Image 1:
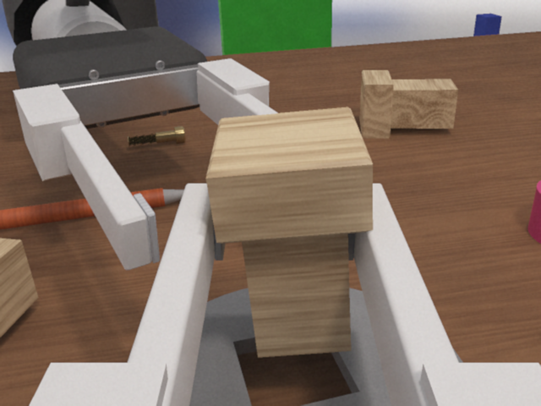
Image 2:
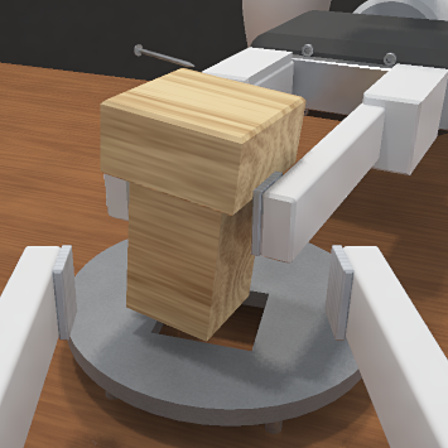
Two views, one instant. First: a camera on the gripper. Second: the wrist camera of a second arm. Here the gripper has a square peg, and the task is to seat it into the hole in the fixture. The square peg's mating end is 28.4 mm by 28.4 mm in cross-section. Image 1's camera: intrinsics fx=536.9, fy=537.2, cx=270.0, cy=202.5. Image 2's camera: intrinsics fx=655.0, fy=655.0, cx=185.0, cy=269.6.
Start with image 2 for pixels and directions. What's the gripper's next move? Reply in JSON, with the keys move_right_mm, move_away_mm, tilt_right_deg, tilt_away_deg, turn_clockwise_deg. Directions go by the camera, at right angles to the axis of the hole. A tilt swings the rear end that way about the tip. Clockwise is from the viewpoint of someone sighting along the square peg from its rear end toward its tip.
{"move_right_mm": 7.8, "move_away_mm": 6.9, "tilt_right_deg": -3, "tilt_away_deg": 1, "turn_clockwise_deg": -15}
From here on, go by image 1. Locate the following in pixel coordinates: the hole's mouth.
x=292, y=365
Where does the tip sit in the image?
x=301, y=322
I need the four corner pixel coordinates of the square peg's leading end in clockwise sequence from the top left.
x=259, y=298, x=340, y=292, x=351, y=350, x=257, y=357
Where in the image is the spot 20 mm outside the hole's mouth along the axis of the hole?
x=291, y=315
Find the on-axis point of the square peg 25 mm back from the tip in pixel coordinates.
x=296, y=259
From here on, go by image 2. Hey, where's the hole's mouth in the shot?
x=212, y=312
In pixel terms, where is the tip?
x=188, y=301
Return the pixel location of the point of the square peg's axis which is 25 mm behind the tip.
x=195, y=232
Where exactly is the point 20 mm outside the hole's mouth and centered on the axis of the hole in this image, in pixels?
x=214, y=260
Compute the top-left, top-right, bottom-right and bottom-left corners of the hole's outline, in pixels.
x=179, y=278, x=269, y=293, x=251, y=351, x=150, y=332
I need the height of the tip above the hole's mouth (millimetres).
9.0
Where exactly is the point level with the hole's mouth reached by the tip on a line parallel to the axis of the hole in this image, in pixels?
x=188, y=324
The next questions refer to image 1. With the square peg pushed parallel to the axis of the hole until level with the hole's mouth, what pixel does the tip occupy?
x=302, y=343
